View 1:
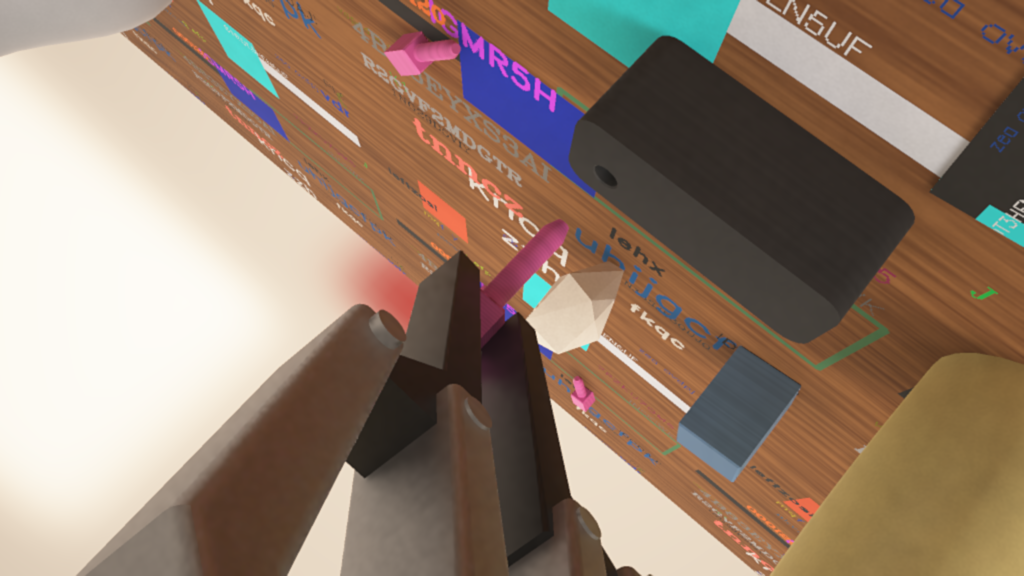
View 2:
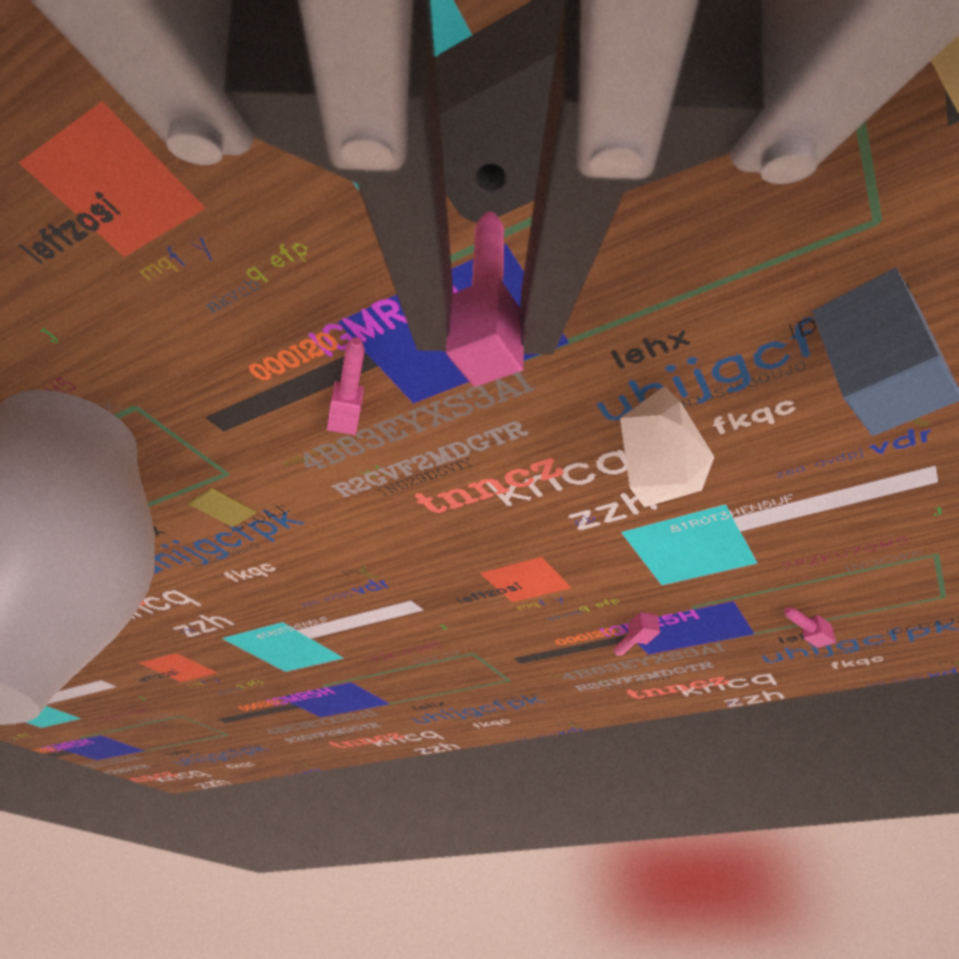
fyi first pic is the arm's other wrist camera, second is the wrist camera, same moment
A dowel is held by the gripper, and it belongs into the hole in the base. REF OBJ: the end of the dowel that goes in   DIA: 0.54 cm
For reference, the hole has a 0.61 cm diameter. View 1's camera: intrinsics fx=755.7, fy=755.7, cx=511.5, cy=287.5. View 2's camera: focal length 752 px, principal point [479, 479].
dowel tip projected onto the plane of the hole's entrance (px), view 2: [491, 175]

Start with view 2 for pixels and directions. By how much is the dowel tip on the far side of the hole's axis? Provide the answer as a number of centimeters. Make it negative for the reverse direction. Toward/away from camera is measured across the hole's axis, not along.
-0.06
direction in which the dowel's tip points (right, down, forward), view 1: [0.67, -0.71, 0.22]
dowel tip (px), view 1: [563, 224]
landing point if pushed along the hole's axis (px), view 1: [606, 177]
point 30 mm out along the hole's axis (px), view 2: [487, 274]
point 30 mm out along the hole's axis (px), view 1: [513, 277]

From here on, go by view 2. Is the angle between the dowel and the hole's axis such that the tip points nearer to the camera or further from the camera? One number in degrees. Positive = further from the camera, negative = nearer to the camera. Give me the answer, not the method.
-2.1

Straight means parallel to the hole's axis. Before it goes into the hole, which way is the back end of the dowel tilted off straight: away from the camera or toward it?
The back end is tilted 2.1° away from the camera.
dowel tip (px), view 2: [489, 218]
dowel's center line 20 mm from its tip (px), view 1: [498, 292]
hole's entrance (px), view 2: [490, 178]

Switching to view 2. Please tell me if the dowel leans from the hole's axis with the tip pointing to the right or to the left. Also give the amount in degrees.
right, 0.1°
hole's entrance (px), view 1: [605, 177]
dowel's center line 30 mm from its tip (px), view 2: [486, 331]

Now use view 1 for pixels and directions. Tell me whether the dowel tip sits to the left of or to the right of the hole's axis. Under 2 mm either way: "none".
none
